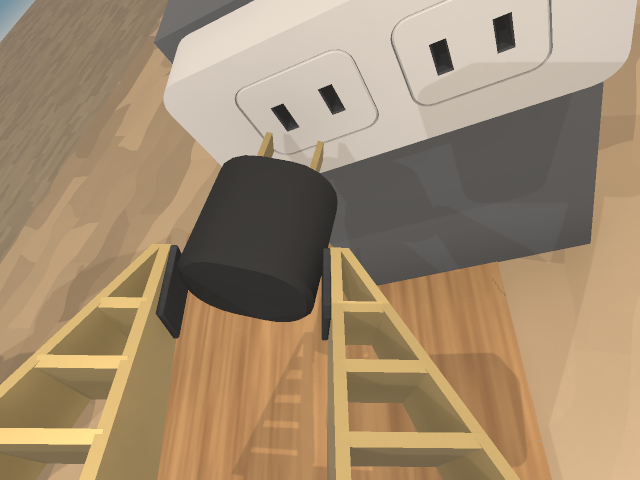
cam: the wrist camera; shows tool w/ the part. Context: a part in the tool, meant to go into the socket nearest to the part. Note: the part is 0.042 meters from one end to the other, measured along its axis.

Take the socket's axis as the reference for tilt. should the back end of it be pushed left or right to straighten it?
right

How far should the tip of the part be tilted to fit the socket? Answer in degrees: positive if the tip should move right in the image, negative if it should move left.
-12°

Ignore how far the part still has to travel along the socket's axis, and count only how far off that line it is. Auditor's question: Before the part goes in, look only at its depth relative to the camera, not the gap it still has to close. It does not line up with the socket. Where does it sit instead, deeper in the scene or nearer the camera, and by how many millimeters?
Deeper in the scene, 6.4 mm

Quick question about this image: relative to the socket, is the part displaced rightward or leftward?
It's displaced leftward.

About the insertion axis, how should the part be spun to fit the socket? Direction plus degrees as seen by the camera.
CCW 28°

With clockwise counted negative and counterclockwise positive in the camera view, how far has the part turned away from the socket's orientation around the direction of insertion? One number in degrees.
-28°
